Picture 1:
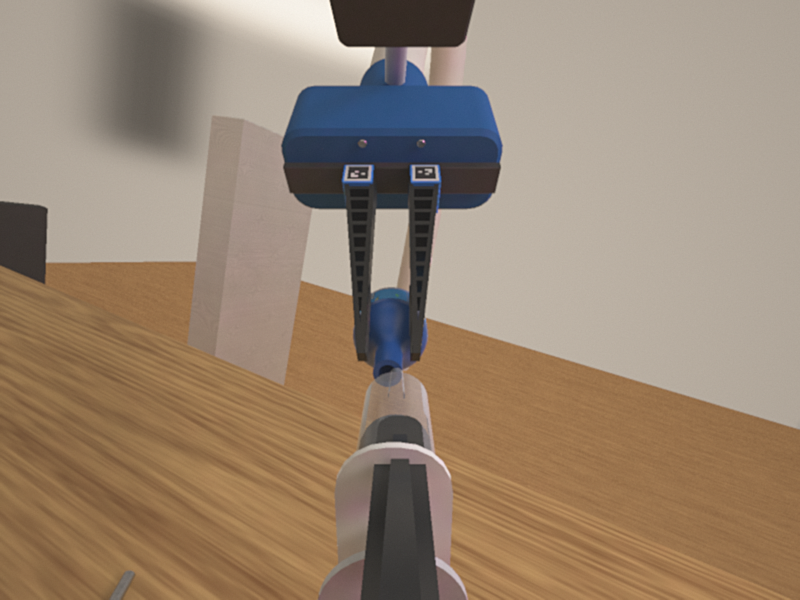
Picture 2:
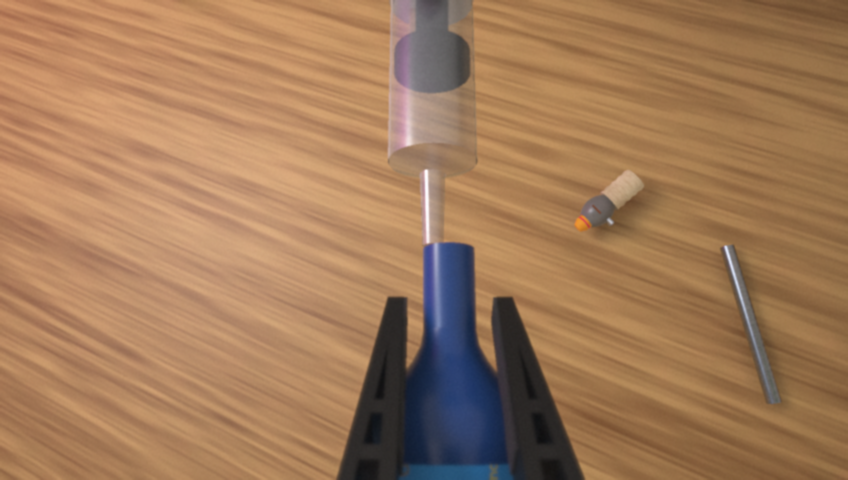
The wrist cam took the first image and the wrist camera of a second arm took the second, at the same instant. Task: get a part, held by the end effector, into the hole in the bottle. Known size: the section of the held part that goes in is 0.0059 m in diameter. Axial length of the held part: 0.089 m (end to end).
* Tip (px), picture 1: [396, 373]
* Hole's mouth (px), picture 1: [387, 373]
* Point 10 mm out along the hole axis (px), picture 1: [386, 385]
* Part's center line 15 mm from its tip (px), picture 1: [396, 392]
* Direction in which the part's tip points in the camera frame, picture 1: [0.00, -0.26, 0.96]
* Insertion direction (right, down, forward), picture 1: [0.00, -0.26, 0.96]
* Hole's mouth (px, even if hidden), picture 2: [448, 249]
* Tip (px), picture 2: [433, 245]
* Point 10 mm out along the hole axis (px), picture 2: [448, 207]
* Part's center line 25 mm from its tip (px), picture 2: [432, 144]
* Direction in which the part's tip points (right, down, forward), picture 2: [0.00, 0.96, -0.28]
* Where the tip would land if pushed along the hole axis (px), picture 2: [433, 248]
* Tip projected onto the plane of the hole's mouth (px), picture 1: [396, 372]
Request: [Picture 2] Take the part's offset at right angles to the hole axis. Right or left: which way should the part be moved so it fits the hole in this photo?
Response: right
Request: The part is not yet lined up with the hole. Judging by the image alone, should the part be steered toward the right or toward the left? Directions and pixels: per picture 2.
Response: Toward the right
